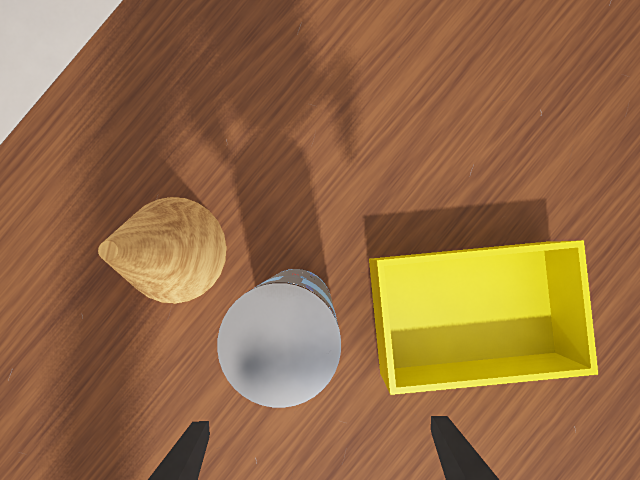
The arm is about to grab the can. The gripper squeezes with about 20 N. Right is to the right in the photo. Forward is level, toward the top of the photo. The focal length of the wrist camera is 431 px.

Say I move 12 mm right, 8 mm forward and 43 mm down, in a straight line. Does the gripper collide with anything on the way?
Yes.

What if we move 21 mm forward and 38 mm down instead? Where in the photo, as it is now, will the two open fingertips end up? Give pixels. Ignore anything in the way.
(231, 340) and (407, 336)

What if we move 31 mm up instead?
(179, 476) and (461, 470)
